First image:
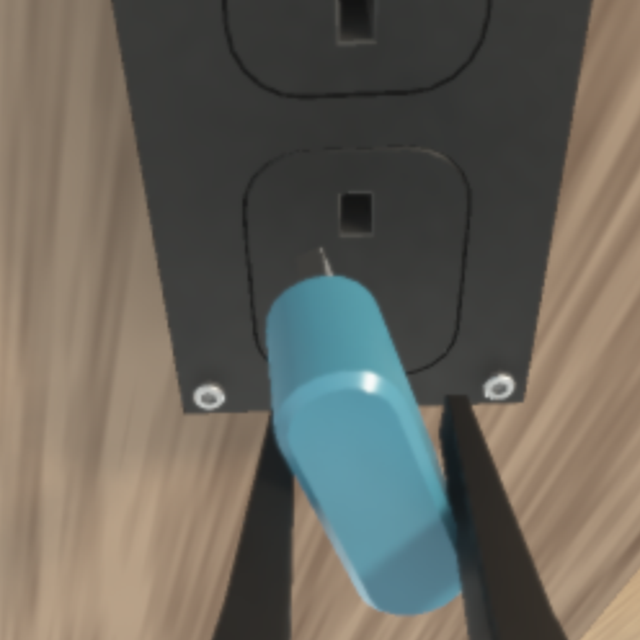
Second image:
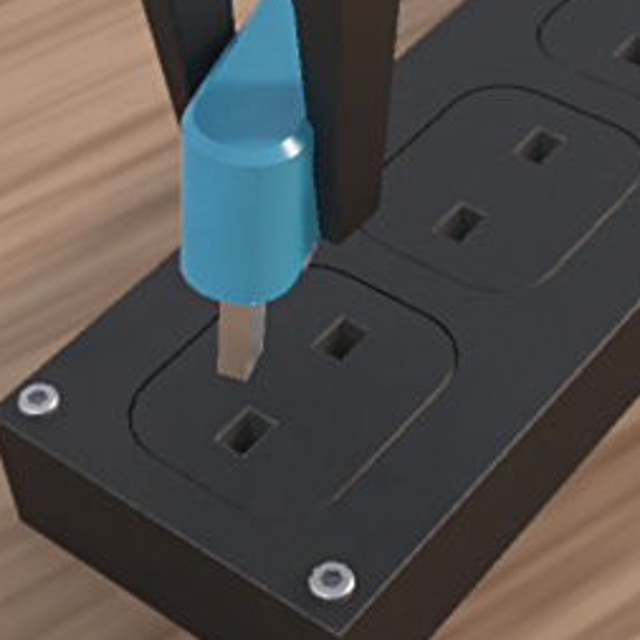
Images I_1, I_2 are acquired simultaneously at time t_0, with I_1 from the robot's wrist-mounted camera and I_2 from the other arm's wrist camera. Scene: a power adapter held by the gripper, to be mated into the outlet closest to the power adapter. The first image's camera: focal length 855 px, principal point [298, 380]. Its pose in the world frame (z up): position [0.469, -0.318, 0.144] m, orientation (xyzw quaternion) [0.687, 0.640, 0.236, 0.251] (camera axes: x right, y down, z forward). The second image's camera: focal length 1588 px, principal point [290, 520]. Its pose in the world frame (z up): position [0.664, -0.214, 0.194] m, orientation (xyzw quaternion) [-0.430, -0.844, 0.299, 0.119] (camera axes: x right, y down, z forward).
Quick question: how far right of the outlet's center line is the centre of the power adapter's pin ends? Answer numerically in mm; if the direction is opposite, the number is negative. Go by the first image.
-3.1
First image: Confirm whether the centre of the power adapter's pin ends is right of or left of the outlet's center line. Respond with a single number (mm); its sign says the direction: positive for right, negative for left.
-3.1
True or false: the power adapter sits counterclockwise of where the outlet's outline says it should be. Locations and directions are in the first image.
True.
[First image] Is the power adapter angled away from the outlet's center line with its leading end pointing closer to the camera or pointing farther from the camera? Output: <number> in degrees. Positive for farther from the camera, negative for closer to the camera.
5
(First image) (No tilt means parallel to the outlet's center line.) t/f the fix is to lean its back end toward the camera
false
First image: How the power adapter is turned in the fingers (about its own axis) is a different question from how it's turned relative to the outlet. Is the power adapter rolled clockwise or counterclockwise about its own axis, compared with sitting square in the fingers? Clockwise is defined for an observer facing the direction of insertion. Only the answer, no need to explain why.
Counterclockwise
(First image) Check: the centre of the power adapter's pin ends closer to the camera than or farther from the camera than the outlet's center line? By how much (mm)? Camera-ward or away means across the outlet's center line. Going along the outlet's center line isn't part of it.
0.4 mm farther
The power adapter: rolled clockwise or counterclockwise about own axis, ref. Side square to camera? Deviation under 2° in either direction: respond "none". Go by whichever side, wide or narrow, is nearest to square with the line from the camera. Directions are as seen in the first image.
Counterclockwise
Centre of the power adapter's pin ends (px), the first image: [340, 326]
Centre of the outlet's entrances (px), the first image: [356, 274]
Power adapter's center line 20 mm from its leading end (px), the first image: [358, 404]
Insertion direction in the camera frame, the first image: [0.00, -0.65, 0.76]
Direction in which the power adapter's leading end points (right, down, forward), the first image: [-0.07, -0.57, 0.82]
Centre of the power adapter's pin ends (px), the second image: [268, 310]
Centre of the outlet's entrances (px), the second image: [294, 383]
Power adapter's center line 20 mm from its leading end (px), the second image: [276, 195]
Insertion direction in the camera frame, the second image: [0.06, 0.61, 0.79]
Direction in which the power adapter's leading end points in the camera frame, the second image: [-0.06, 0.62, 0.78]
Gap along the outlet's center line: 13.4 mm
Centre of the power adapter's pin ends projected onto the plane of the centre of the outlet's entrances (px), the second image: [275, 376]
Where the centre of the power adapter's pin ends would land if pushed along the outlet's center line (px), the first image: [337, 278]
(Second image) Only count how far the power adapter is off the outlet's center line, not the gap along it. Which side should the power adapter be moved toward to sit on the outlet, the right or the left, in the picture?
right
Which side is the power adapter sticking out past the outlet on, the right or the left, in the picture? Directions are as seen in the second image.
left
